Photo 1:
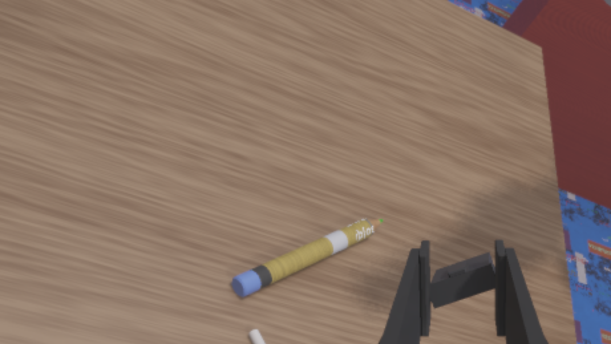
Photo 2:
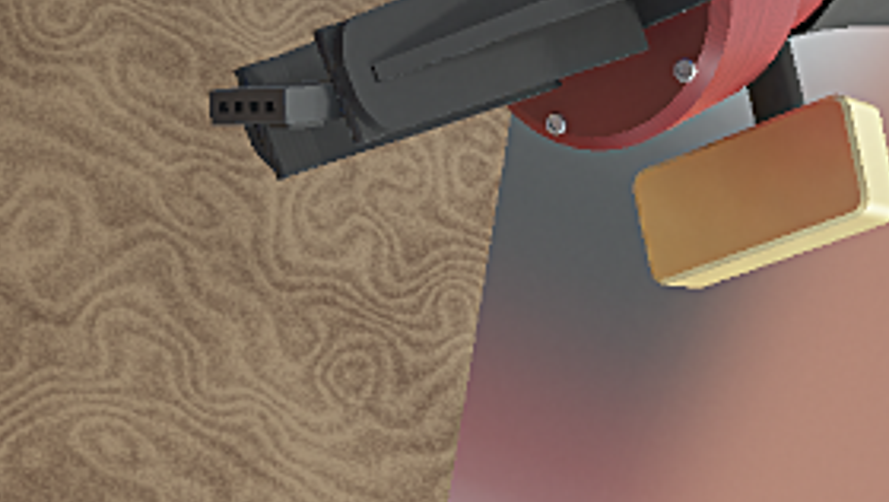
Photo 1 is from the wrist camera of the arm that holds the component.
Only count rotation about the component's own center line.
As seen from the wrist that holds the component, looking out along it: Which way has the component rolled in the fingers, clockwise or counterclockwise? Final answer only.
Counterclockwise
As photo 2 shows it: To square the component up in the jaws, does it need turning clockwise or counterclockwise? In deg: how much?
19° counterclockwise
